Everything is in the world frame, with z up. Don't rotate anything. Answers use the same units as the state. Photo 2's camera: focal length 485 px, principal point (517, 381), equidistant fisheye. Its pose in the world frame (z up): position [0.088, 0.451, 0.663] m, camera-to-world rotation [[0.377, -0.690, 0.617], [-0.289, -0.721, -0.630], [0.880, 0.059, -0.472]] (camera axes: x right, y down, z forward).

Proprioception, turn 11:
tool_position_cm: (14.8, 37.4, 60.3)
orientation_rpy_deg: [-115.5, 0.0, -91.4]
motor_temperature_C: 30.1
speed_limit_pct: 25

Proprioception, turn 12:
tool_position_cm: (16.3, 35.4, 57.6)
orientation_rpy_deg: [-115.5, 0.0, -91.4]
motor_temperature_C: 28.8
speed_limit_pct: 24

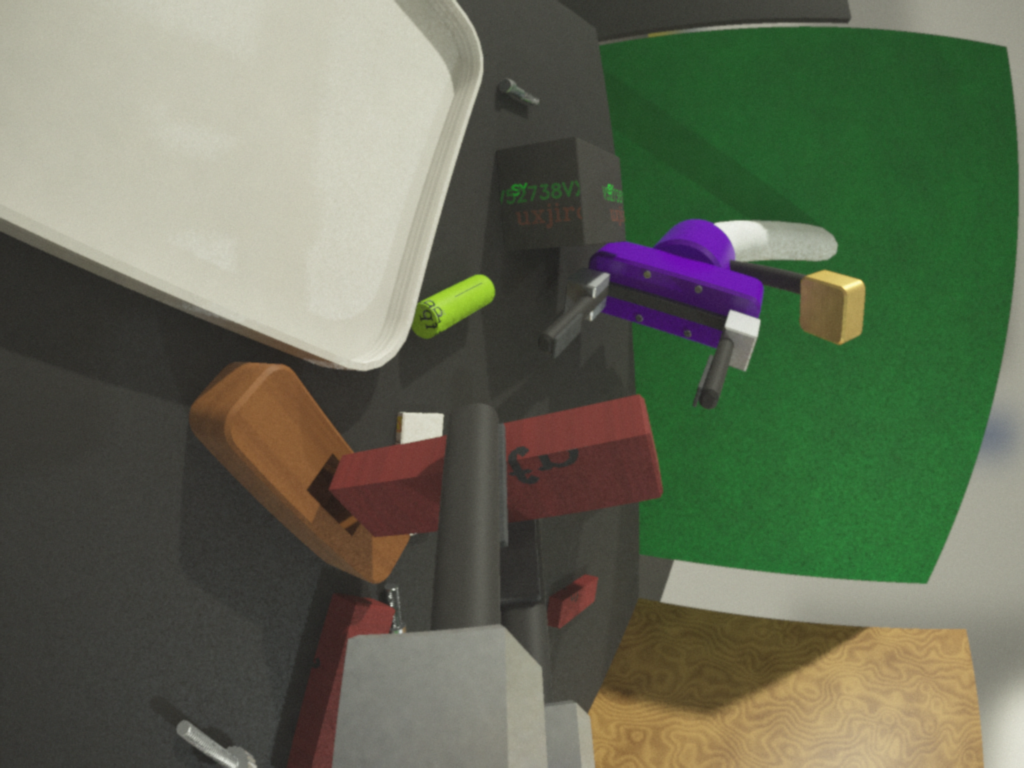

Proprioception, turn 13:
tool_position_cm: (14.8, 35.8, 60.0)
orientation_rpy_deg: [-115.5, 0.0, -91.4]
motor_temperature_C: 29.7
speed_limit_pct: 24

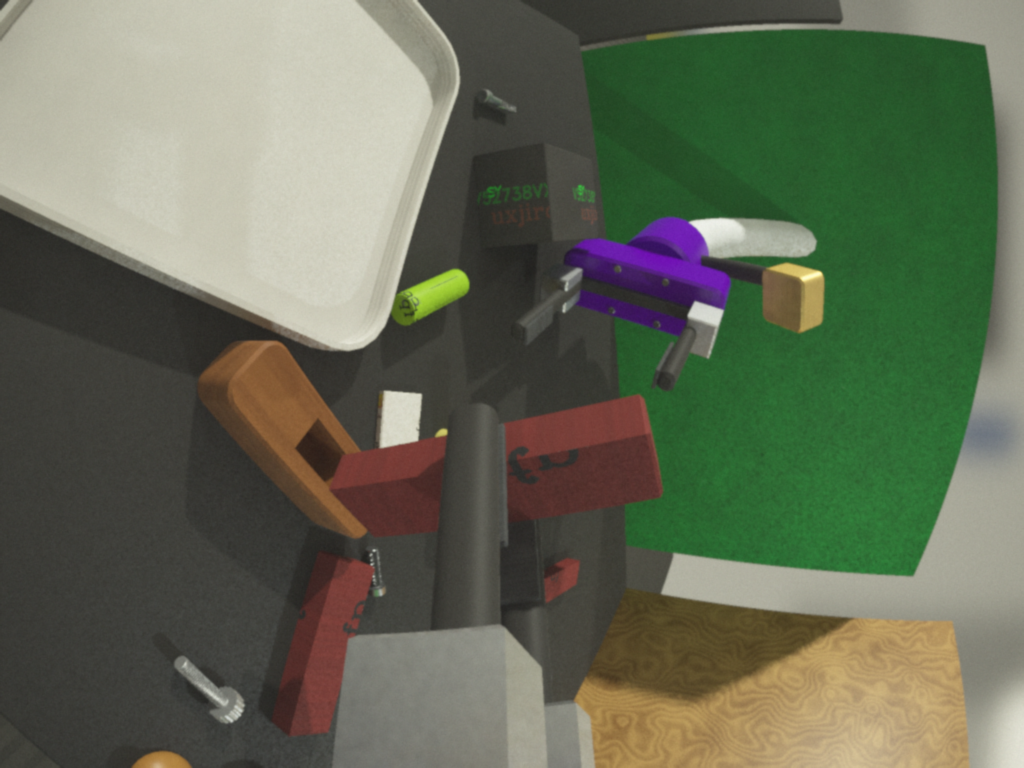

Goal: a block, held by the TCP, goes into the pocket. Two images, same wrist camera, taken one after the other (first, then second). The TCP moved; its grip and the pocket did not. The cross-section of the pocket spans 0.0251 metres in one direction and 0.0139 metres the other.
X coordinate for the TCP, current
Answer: 14.8 cm

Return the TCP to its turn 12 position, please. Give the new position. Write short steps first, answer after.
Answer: Now at (14.8, 35.8, 60.0)
Move by (1.5, -0.4, -2.4)
x: 14.8 + 1.5 = 16.3
y: 35.8 - 0.4 = 35.4
z: 60.0 - 2.4 = 57.6
=> (16.3, 35.4, 57.6)
